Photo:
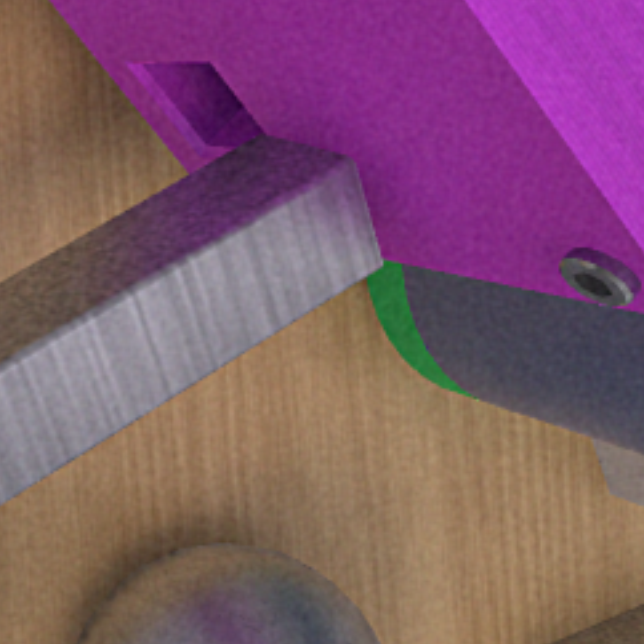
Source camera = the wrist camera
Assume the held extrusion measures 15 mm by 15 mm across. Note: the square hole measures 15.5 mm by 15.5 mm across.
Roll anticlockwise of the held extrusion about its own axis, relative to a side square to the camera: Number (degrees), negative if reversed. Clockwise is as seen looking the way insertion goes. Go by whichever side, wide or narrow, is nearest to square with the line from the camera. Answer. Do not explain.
-35
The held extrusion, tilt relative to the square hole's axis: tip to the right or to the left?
Right
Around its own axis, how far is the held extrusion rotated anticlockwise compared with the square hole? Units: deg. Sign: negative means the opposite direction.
-8
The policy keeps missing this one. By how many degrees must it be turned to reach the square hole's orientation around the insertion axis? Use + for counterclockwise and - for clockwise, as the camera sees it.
8°
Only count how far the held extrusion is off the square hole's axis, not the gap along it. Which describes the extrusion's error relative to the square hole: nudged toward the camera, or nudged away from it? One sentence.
It's nudged toward the camera.
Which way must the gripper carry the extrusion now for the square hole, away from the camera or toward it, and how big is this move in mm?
Away from the camera, 6.7 mm.
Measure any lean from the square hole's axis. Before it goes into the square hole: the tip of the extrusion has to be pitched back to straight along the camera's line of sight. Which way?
Toward the lens
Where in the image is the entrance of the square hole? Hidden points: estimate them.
(204, 112)
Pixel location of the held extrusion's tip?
(318, 198)
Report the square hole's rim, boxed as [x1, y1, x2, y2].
[135, 68, 279, 159]
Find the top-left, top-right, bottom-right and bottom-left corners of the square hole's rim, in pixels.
(135, 69), (208, 68), (279, 159), (200, 151)
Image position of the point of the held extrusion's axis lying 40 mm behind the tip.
(44, 361)
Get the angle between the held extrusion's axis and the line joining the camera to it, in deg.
57°
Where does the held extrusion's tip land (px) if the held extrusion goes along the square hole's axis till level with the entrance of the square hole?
(332, 181)
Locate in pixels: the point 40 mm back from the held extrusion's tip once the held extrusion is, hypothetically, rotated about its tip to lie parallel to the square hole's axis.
(98, 442)
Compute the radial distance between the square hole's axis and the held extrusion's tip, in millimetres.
18.0 mm
